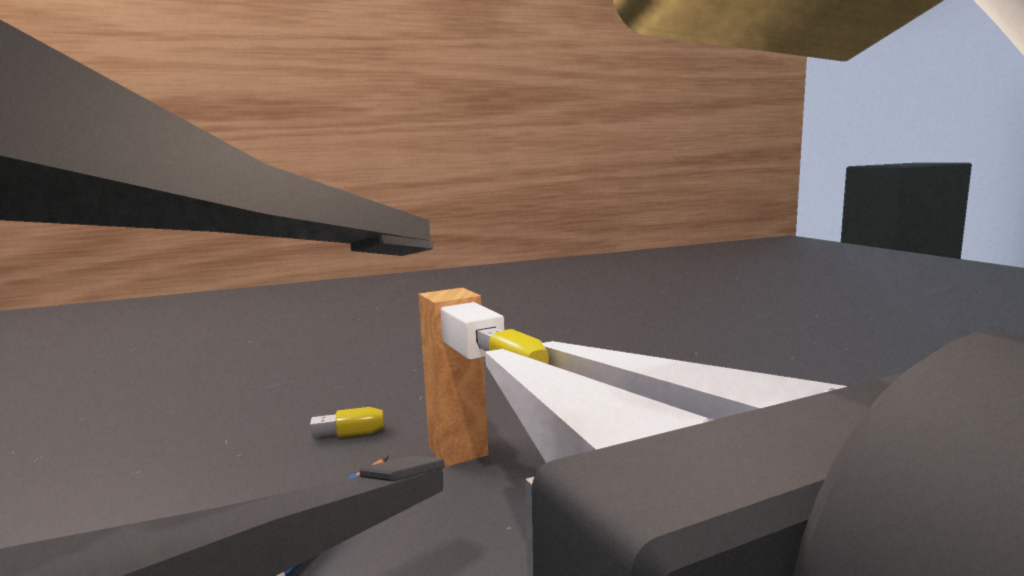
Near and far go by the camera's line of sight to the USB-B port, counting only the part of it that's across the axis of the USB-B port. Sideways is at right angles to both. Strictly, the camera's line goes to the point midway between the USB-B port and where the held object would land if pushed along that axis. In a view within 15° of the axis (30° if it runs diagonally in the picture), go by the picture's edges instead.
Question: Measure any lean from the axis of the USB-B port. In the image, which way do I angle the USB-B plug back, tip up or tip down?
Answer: Tip up
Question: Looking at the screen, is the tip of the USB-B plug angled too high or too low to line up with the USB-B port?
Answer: Too low
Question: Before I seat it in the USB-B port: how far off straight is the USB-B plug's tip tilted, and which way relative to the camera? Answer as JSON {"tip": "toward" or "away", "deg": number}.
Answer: {"tip": "toward", "deg": 4}
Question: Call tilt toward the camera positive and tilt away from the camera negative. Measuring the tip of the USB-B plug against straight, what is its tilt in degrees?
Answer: +4°
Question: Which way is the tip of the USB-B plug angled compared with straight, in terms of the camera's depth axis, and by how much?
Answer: Toward the camera, 4°
